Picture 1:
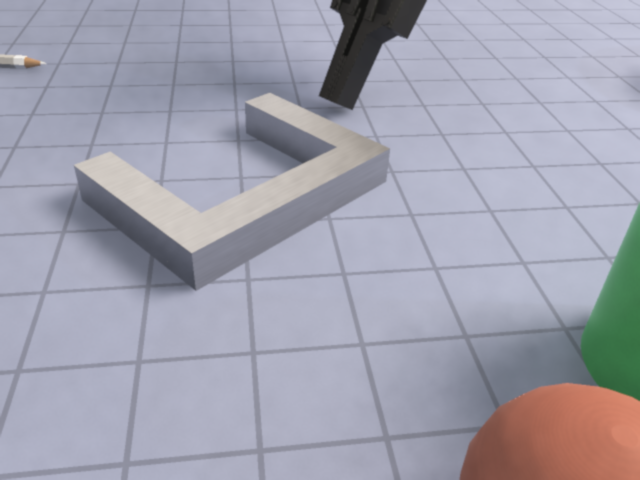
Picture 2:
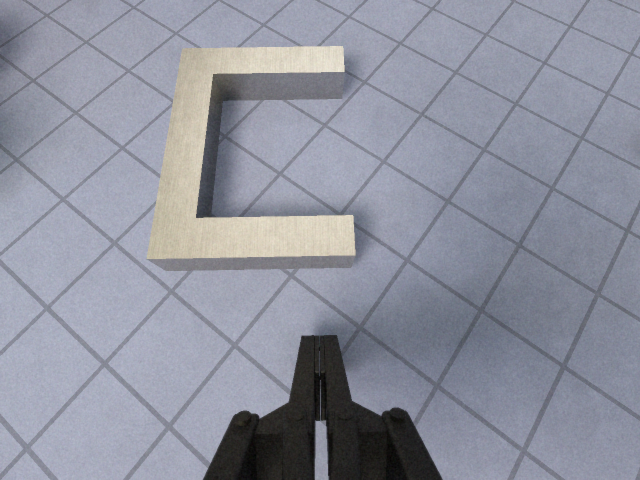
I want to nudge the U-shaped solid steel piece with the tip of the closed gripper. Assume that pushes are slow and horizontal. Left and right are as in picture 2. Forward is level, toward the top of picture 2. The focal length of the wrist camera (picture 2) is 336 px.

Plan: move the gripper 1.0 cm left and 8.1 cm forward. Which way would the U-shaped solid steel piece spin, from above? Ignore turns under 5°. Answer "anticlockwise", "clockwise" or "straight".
anticlockwise
